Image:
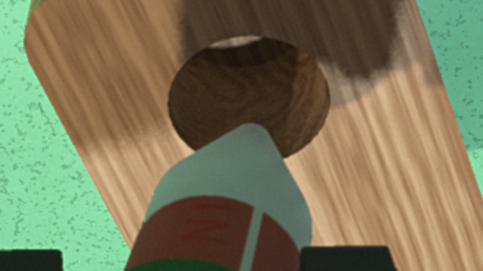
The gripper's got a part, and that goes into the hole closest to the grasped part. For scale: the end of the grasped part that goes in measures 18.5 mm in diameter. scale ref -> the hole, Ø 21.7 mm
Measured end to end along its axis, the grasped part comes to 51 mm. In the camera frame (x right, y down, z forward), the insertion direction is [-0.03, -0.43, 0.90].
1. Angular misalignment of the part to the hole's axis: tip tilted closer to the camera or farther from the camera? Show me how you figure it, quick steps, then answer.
Tip at (252, 138)
20 mm back along its center line: (225, 240)
If it were straight, that would be at (262, 259)
The difference has a component of 18.7 px closer to the camera
At about 6.73 px/mm, that's 18.7 / 6.73 = 2.8 mm
Its tail end leans asin(2.8 / 20) = 8° that way, so its tip points farther from the camera
=> farther
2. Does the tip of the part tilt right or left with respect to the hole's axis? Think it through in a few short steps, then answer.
Tip at (252, 138)
20 mm back along its center line: (225, 240)
If it were straight, that would be at (262, 259)
The difference has a component of 35.1 px left
At about 9.07 px/mm, that's 35.1 / 9.07 = 3.9 mm
Its tail end leans asin(3.9 / 20) = 11° that way, so its tip points right
=> right
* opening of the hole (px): (249, 103)
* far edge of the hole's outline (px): (254, 166)
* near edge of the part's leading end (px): (251, 123)
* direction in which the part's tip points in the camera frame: [0.18, -0.31, 0.93]
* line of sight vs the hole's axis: 39°
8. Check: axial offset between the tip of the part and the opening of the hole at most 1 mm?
no
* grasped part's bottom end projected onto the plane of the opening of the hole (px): (249, 102)
